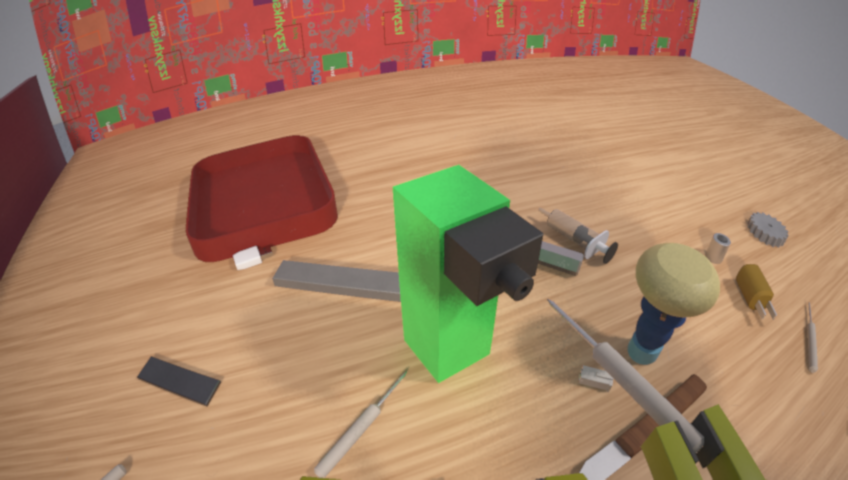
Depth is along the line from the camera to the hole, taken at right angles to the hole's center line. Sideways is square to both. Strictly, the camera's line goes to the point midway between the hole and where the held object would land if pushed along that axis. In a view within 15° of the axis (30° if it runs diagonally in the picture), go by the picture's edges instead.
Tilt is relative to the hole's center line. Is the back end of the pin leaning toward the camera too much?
Yes
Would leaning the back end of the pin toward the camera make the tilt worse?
Yes
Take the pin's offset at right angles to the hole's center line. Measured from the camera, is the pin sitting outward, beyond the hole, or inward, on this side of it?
Outward
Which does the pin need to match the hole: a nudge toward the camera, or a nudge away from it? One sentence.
It needs a nudge toward the camera.
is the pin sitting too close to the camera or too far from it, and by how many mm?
too far from the camera, 2.1 mm
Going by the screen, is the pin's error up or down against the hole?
The error is up on the screen.
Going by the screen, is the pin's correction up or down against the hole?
The correction is down on the screen.
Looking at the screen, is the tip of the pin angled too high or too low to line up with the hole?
Too high
